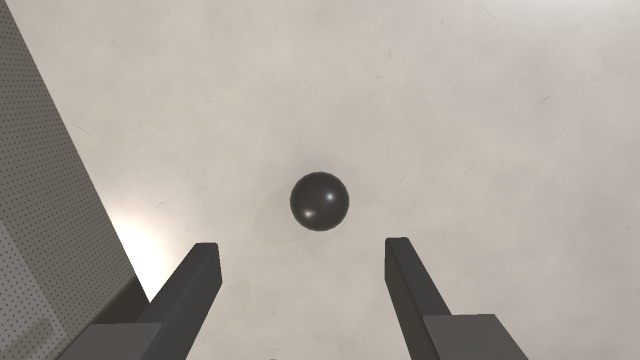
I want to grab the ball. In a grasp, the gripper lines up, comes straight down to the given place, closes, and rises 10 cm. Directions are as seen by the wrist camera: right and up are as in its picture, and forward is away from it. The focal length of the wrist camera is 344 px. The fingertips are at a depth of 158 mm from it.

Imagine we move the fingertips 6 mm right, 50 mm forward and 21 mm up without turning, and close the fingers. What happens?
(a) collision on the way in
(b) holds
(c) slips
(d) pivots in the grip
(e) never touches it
c

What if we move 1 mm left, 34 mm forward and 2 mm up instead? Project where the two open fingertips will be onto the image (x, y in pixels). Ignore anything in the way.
(236, 245) and (370, 241)

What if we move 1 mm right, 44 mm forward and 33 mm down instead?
(244, 300) and (372, 297)

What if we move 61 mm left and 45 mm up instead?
(88, 164) and (250, 160)

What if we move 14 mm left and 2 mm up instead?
(190, 258) and (353, 254)
